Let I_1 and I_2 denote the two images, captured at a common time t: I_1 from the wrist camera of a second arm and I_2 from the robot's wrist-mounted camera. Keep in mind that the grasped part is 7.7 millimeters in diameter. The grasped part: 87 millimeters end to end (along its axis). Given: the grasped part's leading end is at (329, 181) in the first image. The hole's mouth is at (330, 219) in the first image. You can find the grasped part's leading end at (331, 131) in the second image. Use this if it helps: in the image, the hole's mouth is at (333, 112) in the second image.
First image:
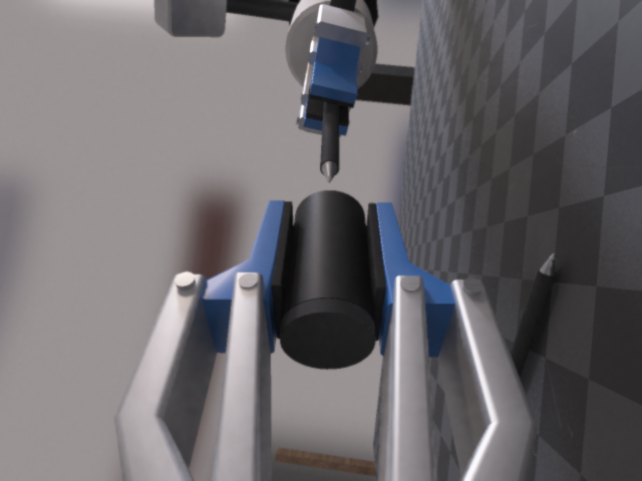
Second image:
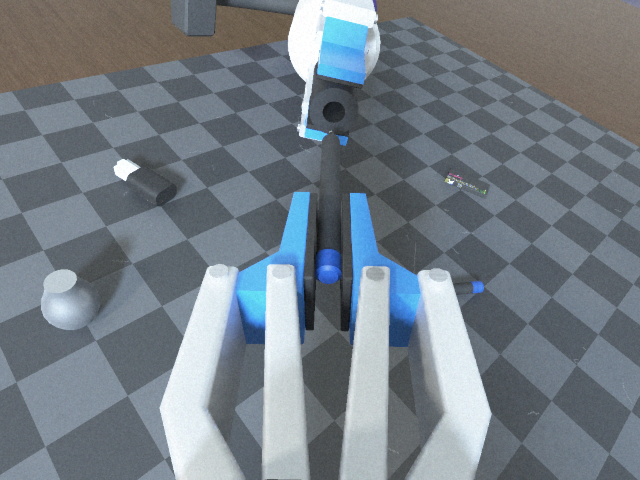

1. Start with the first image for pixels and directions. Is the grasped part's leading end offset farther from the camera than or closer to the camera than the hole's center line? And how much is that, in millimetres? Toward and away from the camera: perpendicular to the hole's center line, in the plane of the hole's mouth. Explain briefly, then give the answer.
The first image: leading end at (329, 181), hole at (330, 219)
The second image: leading end at (331, 131), hole at (333, 112)
Let g be the gap along the axis, d the offset away from the first image's camera, and s the offset to the right in the first image
s ≈ -0.6 mm
In the first image it looks 14.1 mm out along the axis: 0.62 g - 0.79 d = 14.1
In the second image it looks -1.2 mm across the axis (right is positive): 0.98 d - 0.22 s = -1.2
Solving: g = 21.0 mm, d = -1.4 mm
=> Closer, 1.4 mm
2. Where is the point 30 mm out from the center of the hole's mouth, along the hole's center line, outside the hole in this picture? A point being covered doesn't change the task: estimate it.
(331, 172)
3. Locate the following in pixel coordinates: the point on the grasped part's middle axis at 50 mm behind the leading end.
(330, 122)
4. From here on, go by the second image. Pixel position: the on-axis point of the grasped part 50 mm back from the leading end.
(329, 199)
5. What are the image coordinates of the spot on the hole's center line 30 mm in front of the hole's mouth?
(333, 143)
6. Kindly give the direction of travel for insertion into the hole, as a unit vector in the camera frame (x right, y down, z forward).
[0.01, -0.66, 0.75]
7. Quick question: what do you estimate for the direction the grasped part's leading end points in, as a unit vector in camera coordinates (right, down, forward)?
[0.01, -0.66, 0.75]
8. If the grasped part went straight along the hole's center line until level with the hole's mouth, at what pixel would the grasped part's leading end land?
(331, 110)
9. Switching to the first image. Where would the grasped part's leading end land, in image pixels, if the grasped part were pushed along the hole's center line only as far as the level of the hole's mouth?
(328, 216)
